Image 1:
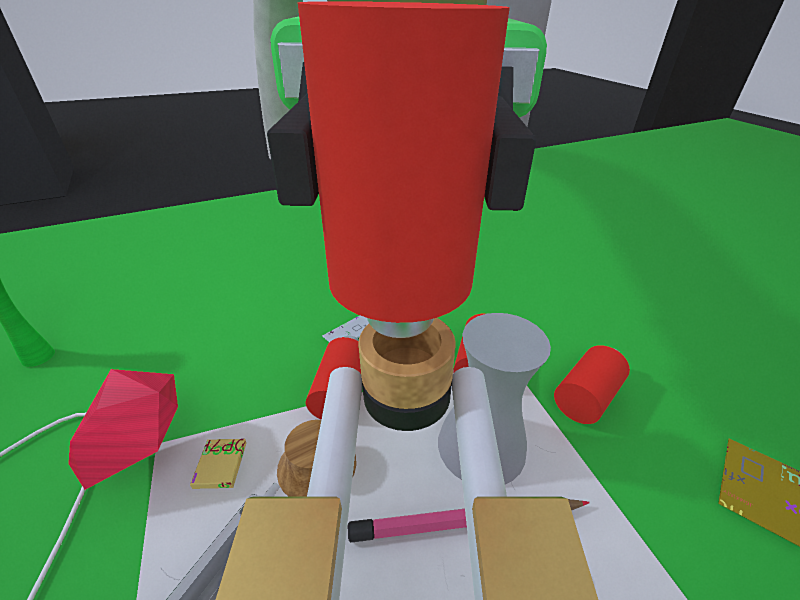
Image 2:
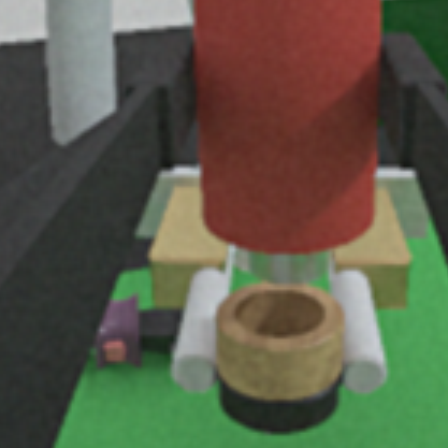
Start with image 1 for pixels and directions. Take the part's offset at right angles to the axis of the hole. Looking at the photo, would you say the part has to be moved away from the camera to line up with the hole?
Yes
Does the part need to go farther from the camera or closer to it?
Farther from the camera, by 2.4 mm.
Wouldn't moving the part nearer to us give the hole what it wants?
No
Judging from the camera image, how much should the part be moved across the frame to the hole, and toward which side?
1.7 mm toward the right
